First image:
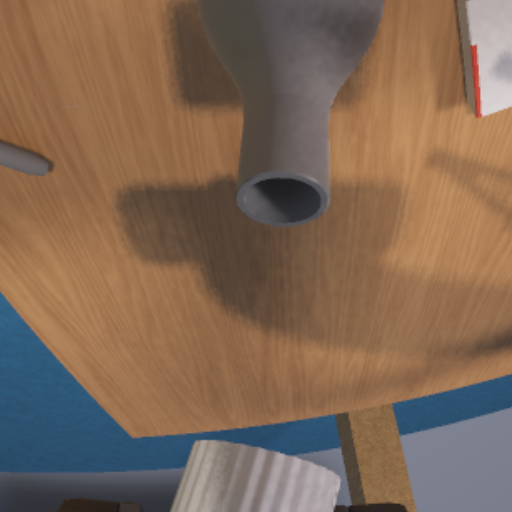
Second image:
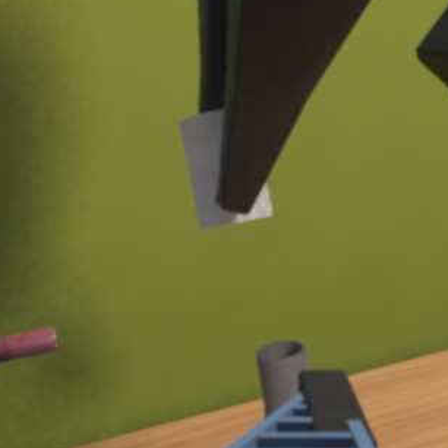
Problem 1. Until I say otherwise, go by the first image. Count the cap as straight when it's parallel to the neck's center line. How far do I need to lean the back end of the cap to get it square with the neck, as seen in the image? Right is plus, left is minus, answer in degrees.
11°
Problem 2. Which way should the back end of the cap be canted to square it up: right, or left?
It should be canted right.
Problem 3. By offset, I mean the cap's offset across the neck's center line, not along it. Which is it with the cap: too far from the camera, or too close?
Too far from the camera, 5.9 mm.
